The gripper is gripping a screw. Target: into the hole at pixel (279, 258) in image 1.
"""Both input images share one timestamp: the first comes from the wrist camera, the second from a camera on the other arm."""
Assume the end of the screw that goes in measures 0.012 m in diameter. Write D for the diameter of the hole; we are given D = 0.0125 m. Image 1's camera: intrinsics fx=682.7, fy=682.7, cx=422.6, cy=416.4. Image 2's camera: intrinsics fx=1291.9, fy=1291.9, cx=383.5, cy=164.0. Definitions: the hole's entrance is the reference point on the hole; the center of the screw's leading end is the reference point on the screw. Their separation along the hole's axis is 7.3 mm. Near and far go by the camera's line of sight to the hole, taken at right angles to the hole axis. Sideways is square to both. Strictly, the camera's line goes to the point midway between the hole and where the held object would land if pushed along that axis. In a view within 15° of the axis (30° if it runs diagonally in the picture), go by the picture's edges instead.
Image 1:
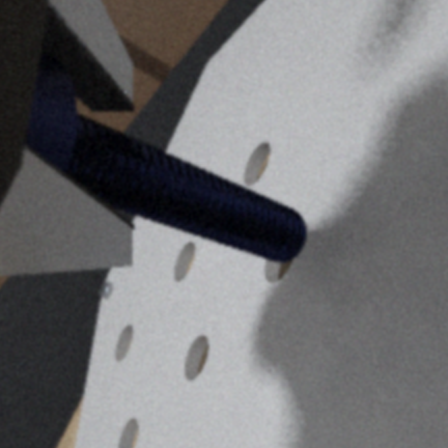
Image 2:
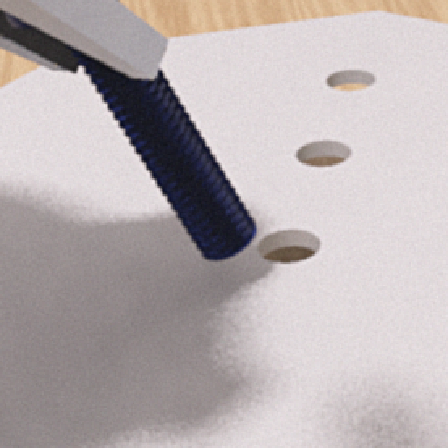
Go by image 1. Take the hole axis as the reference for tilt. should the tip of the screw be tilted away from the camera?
no
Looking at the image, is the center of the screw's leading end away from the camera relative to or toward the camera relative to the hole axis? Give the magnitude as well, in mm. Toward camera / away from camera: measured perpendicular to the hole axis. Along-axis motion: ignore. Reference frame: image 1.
12.7 mm toward
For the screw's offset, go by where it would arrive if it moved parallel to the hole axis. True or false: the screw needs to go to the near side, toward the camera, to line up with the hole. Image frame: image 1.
False
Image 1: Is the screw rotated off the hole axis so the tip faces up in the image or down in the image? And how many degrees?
4° up
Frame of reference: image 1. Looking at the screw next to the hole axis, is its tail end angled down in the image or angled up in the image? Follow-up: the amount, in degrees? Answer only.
4° down
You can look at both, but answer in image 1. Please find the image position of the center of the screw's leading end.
(286, 236)
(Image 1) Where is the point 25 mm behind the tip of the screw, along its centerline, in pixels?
(196, 201)
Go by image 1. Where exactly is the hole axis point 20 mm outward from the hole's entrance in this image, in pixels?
(201, 220)
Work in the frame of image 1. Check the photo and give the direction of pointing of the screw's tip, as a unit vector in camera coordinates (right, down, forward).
[0.46, 0.01, 0.89]
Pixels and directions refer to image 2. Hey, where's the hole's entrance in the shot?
(289, 245)
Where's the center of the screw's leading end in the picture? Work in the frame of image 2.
(230, 241)
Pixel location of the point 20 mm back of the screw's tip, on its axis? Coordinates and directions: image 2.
(178, 159)
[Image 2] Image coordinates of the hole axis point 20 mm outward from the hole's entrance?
(281, 156)
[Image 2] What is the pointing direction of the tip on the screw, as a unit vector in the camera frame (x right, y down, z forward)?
[0.40, 0.77, 0.50]
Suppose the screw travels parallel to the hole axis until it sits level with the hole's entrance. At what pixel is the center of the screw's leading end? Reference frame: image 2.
(233, 274)
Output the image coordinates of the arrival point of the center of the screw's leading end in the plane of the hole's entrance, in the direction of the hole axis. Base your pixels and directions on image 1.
(313, 250)
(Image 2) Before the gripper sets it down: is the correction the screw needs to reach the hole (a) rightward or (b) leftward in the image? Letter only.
a
